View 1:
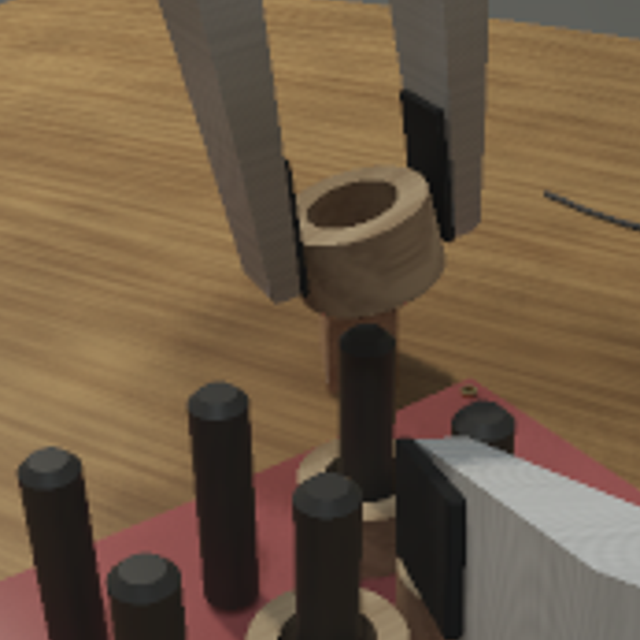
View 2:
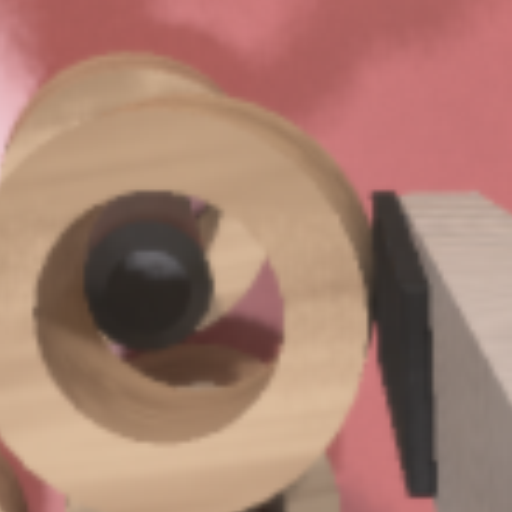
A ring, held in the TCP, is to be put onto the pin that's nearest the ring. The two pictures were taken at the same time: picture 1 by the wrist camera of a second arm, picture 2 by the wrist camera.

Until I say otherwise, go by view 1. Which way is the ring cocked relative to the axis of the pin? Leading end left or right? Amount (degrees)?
Right, 13 degrees
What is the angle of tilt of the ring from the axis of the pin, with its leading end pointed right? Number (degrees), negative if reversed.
13
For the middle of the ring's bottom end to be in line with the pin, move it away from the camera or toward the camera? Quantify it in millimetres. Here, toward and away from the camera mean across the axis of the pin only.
Toward, 4.6 mm
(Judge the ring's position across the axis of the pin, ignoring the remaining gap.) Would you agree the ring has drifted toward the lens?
No
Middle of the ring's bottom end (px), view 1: (372,275)
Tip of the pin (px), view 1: (366,332)
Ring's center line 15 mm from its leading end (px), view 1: (352,204)
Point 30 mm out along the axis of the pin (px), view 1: (364,183)
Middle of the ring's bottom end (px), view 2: (193,277)
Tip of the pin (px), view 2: (147,292)
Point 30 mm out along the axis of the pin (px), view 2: (166,410)
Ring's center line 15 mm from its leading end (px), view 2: (157,317)
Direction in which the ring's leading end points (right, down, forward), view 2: [0.21, -0.04, 0.98]
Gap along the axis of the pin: 9.4 mm
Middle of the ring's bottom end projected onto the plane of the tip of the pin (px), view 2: (185,248)
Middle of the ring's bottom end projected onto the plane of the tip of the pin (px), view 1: (373,320)
